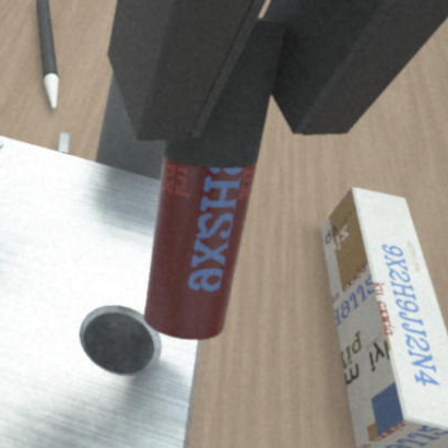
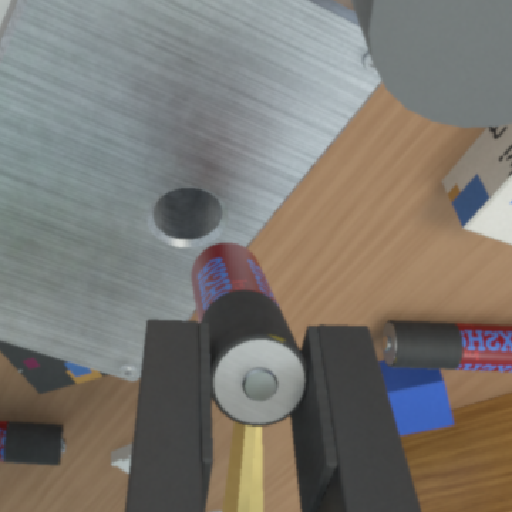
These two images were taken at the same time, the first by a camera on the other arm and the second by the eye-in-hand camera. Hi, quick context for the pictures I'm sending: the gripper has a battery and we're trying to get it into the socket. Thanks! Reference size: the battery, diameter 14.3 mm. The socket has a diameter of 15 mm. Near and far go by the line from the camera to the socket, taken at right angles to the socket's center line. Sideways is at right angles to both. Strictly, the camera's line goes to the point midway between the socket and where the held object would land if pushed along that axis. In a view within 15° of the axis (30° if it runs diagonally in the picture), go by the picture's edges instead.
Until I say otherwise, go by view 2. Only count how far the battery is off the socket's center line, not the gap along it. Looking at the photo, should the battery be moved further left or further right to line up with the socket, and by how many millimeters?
Further left, 7.1 mm

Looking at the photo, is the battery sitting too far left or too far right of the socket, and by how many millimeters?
Too far right, 7.1 mm

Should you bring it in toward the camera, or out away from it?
In toward the camera

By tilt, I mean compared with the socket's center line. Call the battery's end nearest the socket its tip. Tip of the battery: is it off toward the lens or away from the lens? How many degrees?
Away from the lens, 28°

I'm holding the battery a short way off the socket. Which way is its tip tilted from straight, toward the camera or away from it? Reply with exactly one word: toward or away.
away

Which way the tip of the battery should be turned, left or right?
It should be turned to the right.

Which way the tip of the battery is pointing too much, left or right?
It points too much to the left.

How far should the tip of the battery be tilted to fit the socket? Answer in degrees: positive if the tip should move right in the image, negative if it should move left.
+3°
